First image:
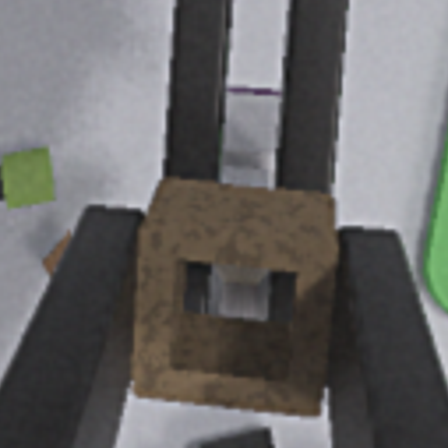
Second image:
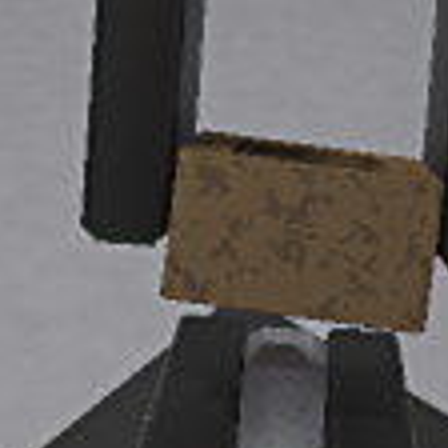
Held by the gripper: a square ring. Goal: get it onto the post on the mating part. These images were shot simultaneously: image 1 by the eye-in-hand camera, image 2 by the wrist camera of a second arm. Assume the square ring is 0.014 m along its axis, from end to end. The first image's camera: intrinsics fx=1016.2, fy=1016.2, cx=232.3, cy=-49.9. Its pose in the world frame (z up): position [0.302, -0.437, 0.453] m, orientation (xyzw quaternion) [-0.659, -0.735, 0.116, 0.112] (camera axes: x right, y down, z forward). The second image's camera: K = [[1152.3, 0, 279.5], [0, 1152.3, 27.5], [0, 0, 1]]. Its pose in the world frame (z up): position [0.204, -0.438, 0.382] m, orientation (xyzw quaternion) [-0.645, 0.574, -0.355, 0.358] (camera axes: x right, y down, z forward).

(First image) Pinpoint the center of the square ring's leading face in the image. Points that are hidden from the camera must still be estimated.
[240, 267]
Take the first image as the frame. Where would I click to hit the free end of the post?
[238, 299]
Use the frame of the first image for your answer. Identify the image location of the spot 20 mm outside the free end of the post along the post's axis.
[234, 366]
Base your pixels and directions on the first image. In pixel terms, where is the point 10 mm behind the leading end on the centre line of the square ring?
[234, 303]
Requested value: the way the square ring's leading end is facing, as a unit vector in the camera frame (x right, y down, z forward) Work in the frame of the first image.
[0.09, -0.19, 0.98]
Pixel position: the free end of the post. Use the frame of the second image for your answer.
[288, 336]
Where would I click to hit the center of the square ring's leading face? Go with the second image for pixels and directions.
[293, 288]
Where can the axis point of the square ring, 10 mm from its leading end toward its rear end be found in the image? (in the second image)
[305, 196]
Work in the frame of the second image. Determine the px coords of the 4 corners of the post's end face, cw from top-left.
[265, 326], [311, 330], [311, 346], [263, 342]
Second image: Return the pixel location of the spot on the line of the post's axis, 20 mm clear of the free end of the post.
[302, 166]
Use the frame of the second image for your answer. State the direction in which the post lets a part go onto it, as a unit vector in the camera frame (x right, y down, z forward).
[-0.08, 0.99, 0.07]
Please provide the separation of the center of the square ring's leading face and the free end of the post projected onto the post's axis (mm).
8.4 mm
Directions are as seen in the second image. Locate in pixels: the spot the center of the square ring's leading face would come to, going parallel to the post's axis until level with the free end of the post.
[287, 364]
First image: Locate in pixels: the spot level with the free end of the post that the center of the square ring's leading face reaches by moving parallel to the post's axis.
[242, 244]
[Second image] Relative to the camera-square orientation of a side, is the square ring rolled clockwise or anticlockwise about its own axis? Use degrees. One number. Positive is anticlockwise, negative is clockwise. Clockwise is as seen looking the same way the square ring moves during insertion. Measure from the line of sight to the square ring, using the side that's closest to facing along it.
1
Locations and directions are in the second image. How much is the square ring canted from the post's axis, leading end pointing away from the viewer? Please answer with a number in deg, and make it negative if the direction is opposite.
-4
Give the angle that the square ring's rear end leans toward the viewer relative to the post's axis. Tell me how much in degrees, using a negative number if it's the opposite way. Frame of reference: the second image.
-4
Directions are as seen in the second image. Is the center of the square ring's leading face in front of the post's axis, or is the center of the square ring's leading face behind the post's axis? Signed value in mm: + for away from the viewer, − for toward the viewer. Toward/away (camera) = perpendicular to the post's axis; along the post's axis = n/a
-9.0
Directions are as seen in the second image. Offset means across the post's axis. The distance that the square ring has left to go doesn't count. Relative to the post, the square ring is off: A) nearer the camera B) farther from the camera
A
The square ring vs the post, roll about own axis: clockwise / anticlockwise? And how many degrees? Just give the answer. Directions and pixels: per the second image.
0 degrees
